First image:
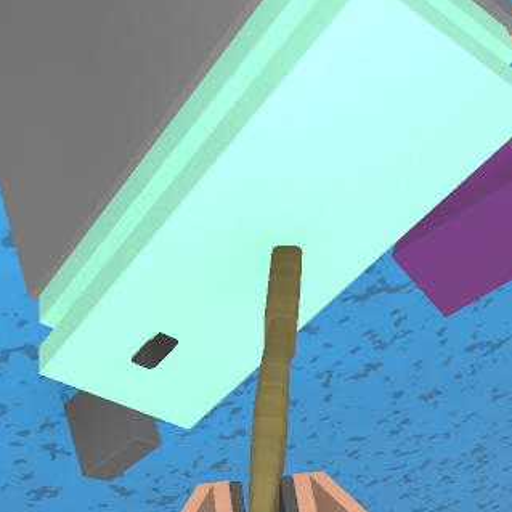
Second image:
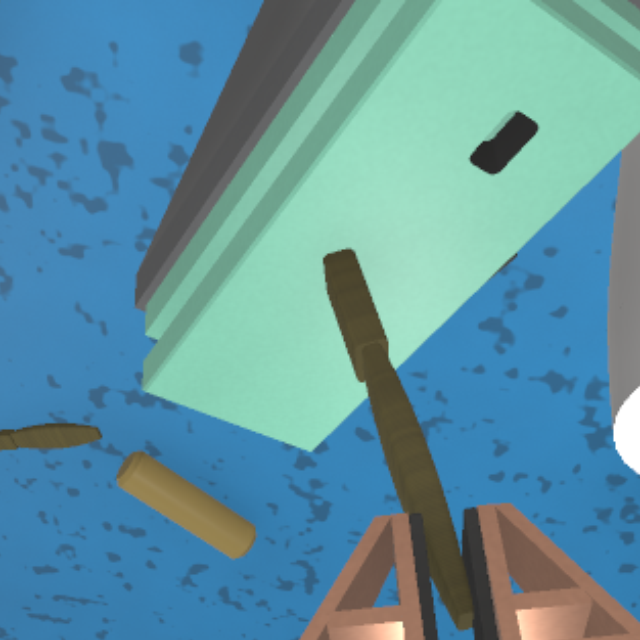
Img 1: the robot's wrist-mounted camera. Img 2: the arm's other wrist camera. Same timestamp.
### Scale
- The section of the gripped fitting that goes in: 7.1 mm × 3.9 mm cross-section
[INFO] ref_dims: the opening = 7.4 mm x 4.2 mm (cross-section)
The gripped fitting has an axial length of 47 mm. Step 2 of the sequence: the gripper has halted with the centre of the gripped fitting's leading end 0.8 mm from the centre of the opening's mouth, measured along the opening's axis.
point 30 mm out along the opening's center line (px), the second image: (553, 355)
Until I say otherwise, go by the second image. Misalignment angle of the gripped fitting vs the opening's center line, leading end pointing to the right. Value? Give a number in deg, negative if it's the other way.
-11
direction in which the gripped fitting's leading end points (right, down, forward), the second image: [-0.26, -0.87, 0.43]
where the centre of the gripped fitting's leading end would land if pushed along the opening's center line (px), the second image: (339, 265)
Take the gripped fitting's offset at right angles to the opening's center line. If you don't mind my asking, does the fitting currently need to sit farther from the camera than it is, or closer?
closer
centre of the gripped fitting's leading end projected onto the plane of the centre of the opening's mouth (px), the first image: (285, 262)
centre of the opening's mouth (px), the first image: (154, 351)
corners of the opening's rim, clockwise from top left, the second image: (513, 107), (542, 126), (494, 177), (465, 160)
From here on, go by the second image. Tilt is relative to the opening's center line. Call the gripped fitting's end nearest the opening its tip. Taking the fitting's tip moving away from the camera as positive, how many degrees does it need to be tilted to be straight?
7°
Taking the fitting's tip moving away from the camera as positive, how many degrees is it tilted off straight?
-7°
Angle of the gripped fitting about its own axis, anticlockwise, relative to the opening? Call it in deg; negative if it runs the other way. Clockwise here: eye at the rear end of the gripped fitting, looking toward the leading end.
40
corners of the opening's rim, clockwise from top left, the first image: (156, 330), (181, 341), (152, 370), (128, 361)
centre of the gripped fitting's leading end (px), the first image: (286, 267)
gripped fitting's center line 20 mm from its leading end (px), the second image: (388, 405)
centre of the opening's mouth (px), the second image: (503, 143)
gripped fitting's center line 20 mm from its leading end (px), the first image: (275, 374)
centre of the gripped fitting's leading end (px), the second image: (339, 270)
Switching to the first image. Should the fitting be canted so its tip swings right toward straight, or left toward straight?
Left
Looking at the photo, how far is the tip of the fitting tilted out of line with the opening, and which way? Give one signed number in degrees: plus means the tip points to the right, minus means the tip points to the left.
11°
